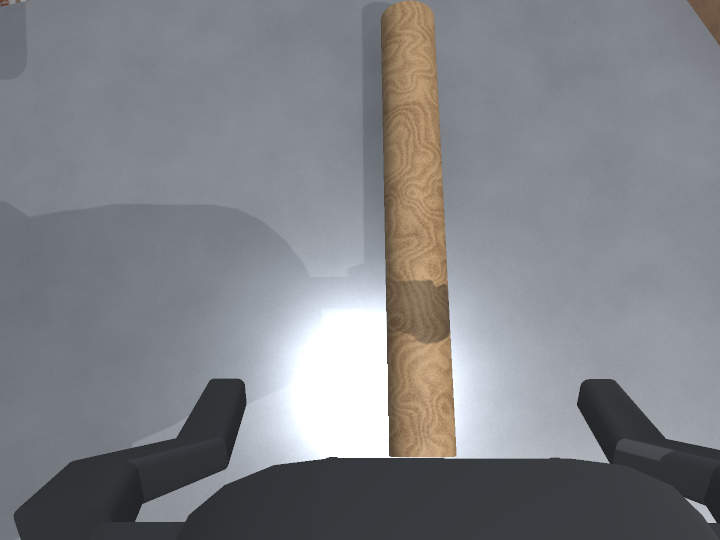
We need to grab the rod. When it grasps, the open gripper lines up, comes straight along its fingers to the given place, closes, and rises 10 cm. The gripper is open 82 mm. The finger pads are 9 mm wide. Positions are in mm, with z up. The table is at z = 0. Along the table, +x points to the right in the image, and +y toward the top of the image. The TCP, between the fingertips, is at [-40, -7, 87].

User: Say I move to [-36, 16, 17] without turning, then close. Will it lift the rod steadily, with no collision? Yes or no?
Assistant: Yes
